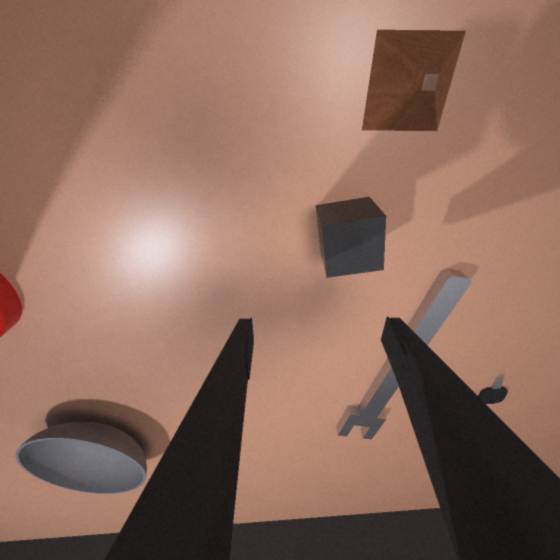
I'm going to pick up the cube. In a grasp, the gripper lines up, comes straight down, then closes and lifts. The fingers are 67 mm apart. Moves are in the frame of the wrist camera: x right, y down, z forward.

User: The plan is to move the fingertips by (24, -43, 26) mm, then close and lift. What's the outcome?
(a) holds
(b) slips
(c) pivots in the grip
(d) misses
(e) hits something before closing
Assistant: a

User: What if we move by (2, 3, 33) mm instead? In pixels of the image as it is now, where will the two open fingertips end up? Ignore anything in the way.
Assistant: (261, 325) and (367, 324)

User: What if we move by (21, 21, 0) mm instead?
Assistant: (293, 368) and (423, 368)

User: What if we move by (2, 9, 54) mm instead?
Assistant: (263, 328) and (357, 327)

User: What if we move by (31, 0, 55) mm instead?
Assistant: (304, 315) and (398, 314)

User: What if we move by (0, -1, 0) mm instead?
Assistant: (253, 327) and (383, 326)

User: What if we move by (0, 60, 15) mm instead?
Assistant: (255, 428) and (373, 428)

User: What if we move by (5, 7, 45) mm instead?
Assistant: (266, 327) and (365, 326)

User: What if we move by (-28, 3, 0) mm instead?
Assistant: (198, 334) and (327, 333)
